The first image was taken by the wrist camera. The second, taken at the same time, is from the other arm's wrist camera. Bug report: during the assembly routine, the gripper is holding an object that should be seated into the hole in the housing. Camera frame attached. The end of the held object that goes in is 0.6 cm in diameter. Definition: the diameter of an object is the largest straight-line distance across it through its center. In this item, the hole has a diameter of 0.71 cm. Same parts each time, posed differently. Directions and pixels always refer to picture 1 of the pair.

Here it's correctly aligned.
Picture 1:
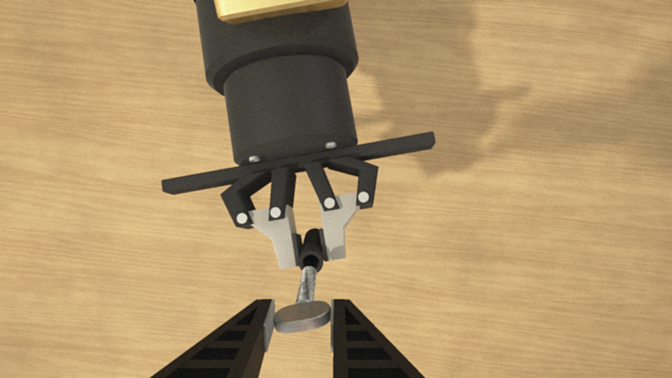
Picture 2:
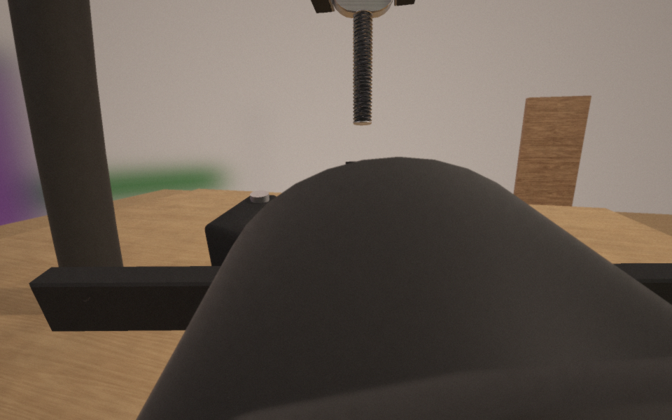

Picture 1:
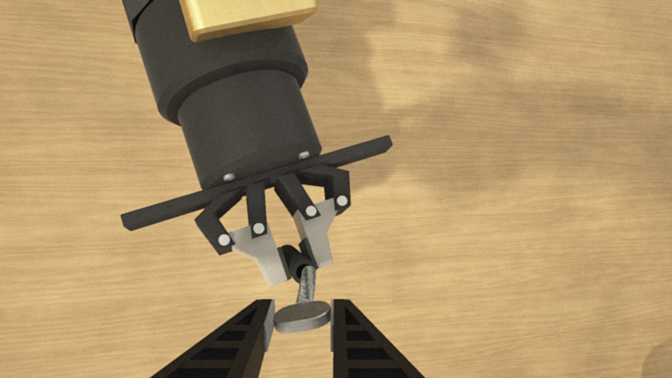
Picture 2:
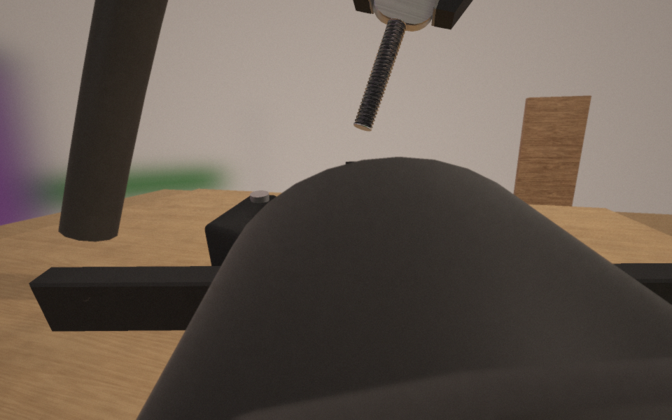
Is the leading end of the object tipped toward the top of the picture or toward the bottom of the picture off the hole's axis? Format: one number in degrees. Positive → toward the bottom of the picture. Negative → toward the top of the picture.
-7
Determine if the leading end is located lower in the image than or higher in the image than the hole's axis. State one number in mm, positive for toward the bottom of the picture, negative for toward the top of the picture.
-2.3
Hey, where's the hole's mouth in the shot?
(304,272)
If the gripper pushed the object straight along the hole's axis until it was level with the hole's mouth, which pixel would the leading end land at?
(303,267)
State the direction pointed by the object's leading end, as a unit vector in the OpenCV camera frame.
[0.00, -0.18, 0.98]

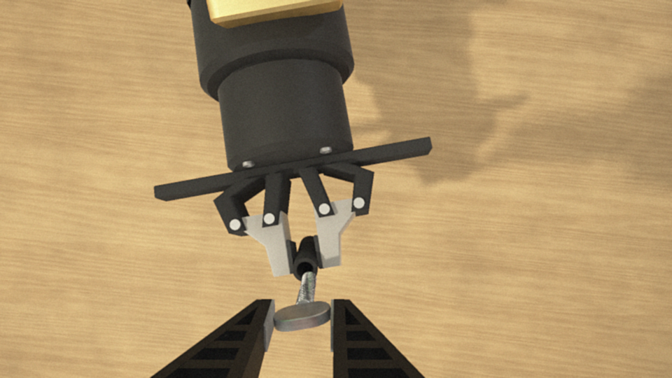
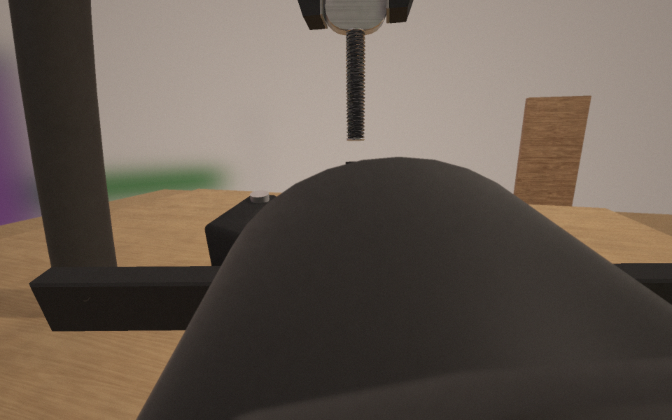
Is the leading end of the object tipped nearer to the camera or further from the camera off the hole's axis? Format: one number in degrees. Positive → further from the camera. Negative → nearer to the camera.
2
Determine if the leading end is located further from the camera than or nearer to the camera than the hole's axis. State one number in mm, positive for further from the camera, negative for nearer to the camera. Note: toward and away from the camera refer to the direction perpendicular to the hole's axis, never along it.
0.8
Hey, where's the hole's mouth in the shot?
(305,270)
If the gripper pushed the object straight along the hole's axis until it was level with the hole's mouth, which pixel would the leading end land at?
(310,272)
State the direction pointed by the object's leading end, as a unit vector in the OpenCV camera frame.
[0.00, -0.11, 0.99]

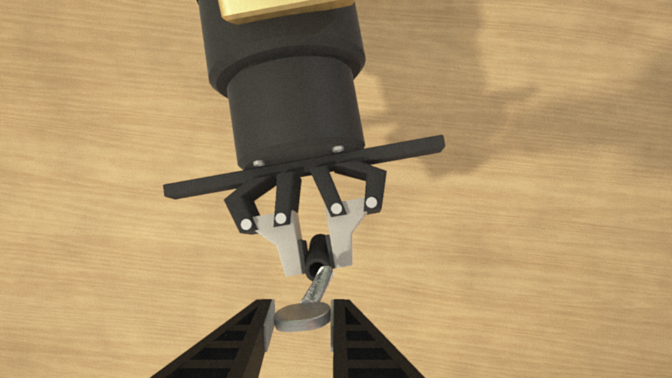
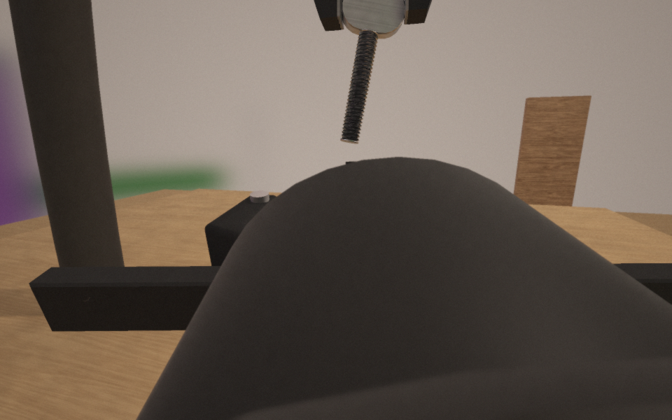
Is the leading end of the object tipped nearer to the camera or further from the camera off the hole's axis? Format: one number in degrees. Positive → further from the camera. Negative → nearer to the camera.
-1
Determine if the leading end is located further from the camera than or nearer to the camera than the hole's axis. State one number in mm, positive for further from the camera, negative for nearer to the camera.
-1.8
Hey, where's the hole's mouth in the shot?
(317,270)
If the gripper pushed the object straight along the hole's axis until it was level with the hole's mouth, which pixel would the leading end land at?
(326,267)
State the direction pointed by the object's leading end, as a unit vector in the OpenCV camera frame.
[0.18, -0.19, 0.97]
